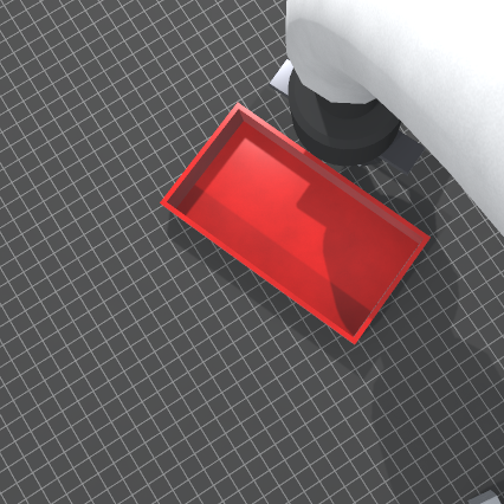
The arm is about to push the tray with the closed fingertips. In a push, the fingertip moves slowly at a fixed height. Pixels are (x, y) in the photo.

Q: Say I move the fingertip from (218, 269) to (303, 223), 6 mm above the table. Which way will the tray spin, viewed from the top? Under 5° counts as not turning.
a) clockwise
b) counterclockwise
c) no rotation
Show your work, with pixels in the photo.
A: In the photo, it goes mostly right.
The center of mass is at (296, 225).
The push's line passes through the center of mass.
Pushing right, through the center of mass, slides it with almost no turn.
Answer: c
